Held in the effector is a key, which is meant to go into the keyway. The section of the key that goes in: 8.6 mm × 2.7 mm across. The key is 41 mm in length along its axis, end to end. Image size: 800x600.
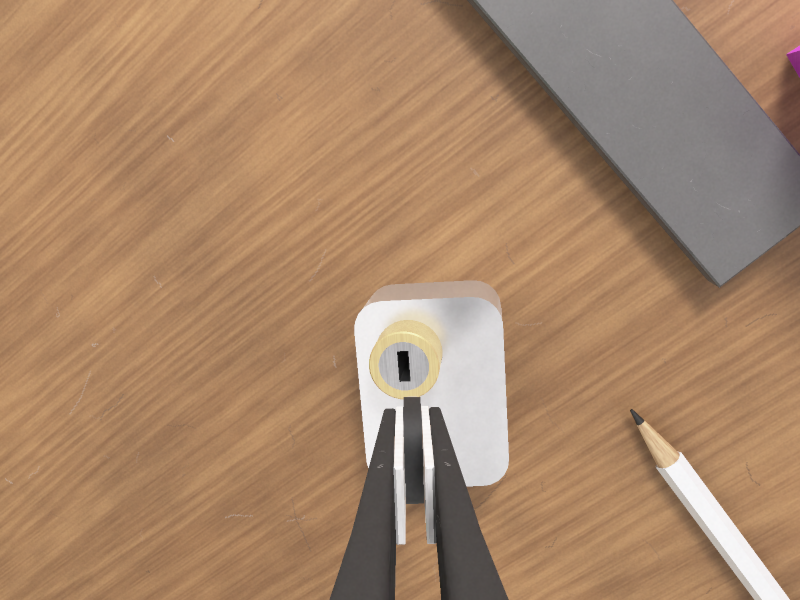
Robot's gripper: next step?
Tilt the key's rear end 5° left and 4° away from the camera, pivoting on its tip. Twist it 2° counterclockwise, as seen from its rear end. Shift the key 5.0 mm left and 1.8 mm toward the camera. Then guide it straight in.
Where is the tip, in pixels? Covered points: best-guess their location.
(411, 401)
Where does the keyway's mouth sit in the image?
(403, 366)
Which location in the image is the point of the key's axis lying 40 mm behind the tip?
(413, 466)
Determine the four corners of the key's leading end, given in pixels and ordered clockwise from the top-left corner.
(406, 396), (417, 396), (417, 405), (406, 406)
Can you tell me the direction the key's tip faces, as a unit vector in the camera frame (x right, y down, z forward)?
[0.01, -0.18, 0.98]
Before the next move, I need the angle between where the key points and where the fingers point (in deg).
0°
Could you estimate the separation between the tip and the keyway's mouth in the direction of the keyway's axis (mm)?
18.4 mm
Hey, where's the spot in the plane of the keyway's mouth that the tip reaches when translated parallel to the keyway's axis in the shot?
(418, 377)
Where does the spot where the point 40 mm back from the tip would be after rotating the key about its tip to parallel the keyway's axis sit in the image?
(391, 474)
